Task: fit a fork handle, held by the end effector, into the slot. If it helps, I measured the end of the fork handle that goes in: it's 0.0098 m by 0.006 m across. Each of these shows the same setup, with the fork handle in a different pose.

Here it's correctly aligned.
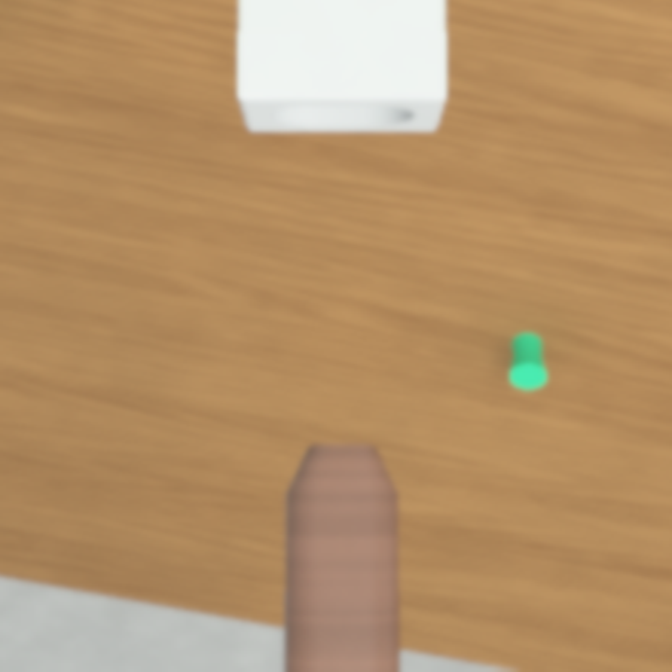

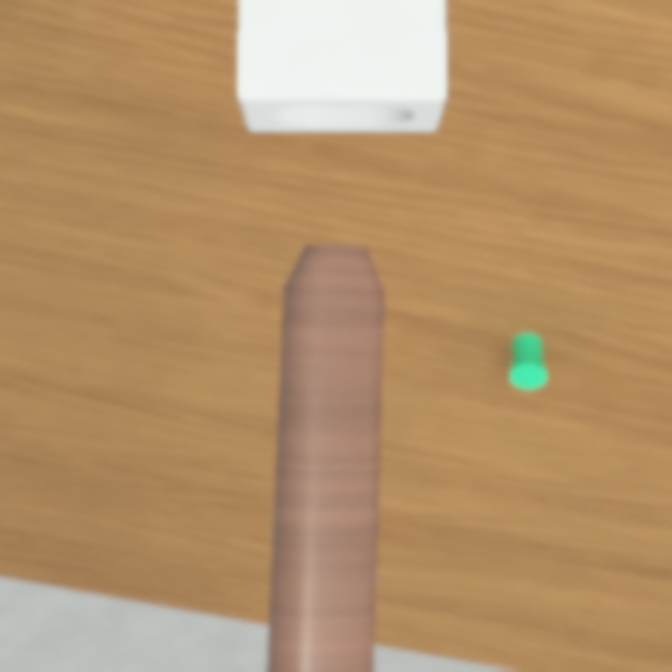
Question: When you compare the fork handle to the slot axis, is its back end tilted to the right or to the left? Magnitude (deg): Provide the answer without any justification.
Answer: 2 degrees left
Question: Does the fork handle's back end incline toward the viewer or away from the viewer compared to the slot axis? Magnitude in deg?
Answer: 6 degrees away
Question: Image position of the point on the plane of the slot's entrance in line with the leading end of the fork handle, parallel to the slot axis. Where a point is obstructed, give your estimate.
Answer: [336, 124]

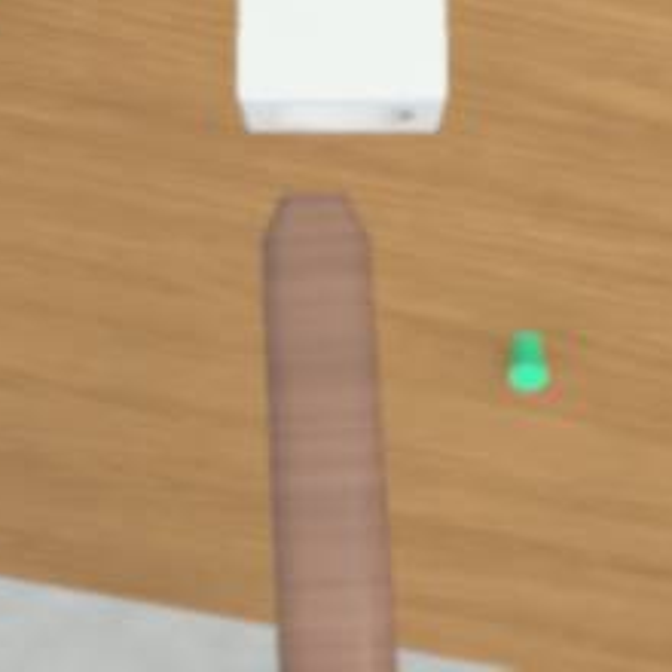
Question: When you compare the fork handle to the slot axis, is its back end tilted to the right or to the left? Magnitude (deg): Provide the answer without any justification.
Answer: 3 degrees right
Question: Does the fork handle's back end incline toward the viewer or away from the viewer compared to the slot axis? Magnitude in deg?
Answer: 0 degrees
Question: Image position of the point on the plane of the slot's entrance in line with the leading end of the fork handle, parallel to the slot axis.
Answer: [313, 102]

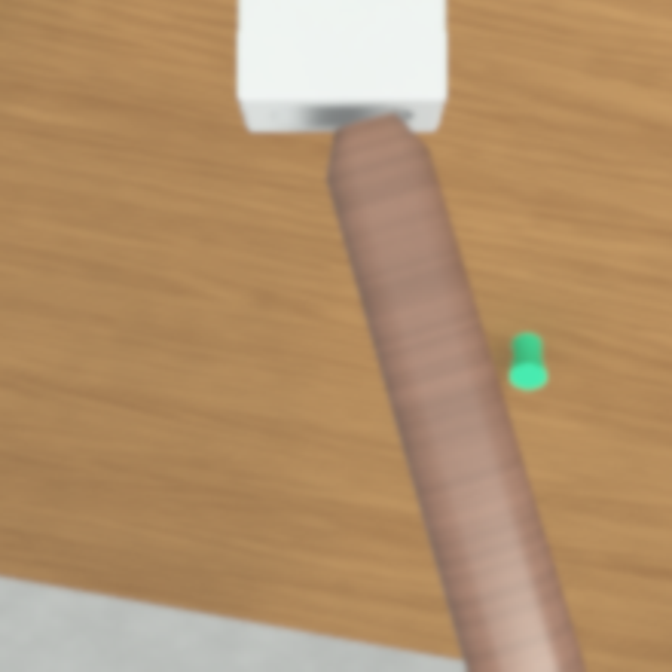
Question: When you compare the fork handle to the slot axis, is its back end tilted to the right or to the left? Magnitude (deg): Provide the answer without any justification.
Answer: 16 degrees right
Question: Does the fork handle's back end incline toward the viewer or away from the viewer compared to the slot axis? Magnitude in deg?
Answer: 6 degrees away
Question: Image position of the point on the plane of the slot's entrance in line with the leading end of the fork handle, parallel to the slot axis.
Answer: [365, 105]

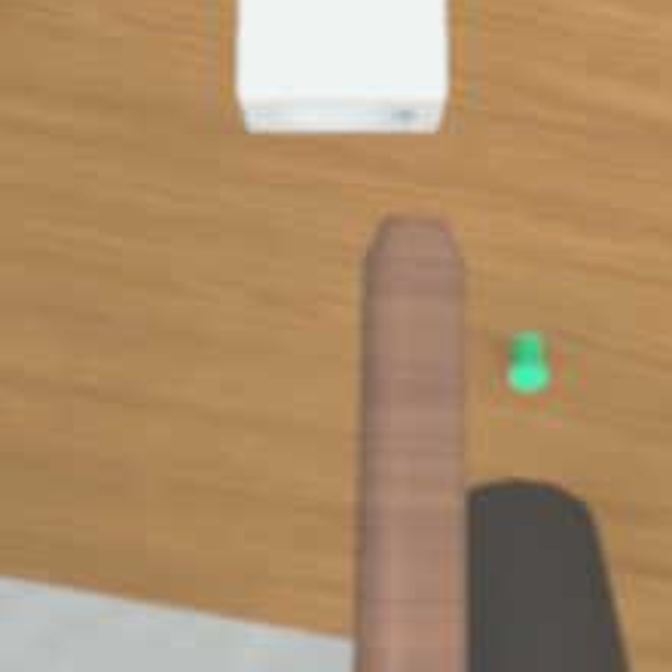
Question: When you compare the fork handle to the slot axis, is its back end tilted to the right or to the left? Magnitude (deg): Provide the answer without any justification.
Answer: 2 degrees left
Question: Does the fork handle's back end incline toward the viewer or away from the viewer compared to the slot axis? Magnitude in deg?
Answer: 1 degree toward
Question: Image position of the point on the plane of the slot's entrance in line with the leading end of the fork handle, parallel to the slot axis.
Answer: [413, 110]

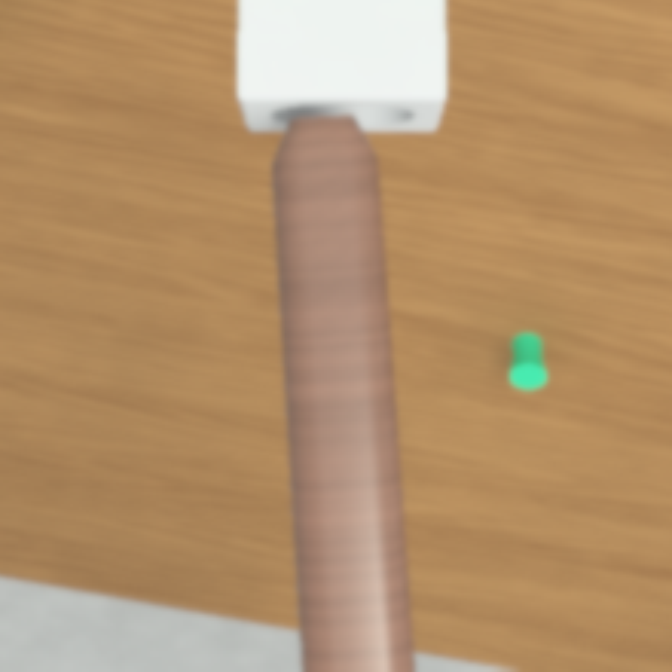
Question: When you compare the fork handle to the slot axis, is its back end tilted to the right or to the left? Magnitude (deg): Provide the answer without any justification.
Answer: 4 degrees right
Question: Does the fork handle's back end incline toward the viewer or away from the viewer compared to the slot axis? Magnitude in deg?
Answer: 9 degrees away
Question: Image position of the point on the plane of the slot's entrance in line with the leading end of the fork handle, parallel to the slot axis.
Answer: [321, 107]

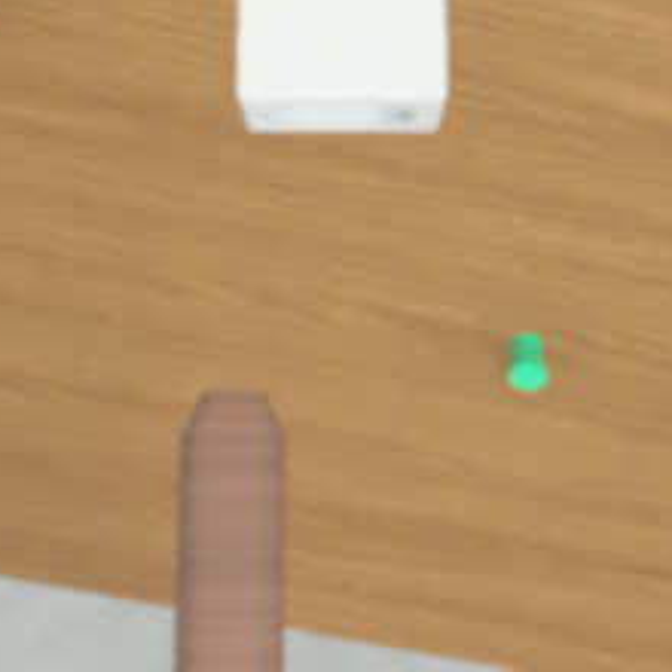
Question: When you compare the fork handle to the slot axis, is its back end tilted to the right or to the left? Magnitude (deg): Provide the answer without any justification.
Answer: 0 degrees
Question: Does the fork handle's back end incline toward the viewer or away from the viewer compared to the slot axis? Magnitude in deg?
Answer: 1 degree toward
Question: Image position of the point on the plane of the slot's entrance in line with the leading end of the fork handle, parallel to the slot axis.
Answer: [239, 132]

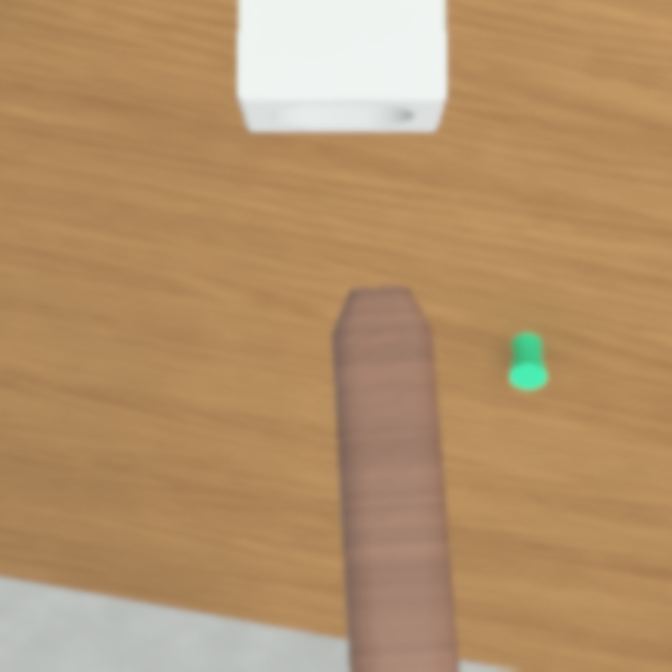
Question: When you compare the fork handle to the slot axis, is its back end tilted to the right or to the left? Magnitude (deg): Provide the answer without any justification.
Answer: 3 degrees right
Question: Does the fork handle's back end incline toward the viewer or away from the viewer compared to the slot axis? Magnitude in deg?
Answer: 4 degrees toward
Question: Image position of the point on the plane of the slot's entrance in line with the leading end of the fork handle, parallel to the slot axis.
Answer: [377, 137]
